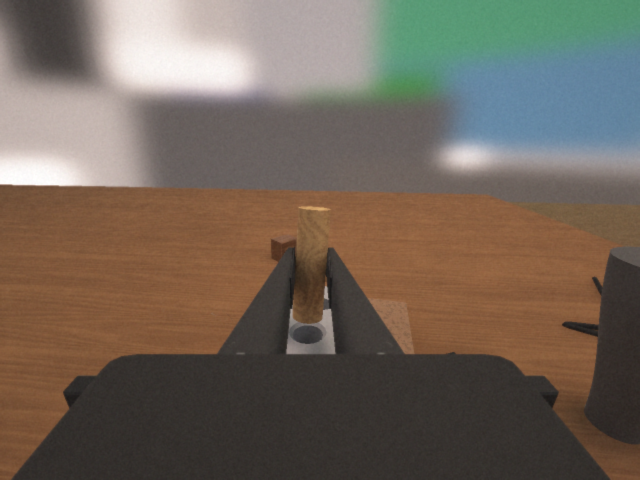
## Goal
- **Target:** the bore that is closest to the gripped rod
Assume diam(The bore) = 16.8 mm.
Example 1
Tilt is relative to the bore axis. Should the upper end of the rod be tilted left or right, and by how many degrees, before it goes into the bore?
Left, 3.5 degrees

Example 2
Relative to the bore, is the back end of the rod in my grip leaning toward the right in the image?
Yes

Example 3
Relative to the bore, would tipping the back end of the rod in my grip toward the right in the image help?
No

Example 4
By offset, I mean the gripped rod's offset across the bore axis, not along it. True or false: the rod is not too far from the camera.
True

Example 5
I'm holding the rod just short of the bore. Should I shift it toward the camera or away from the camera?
I should shift it away from the camera.

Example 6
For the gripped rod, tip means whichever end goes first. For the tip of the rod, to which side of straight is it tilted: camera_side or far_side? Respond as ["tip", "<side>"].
["tip", "camera_side"]

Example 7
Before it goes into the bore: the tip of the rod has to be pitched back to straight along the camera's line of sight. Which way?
Away from the lens
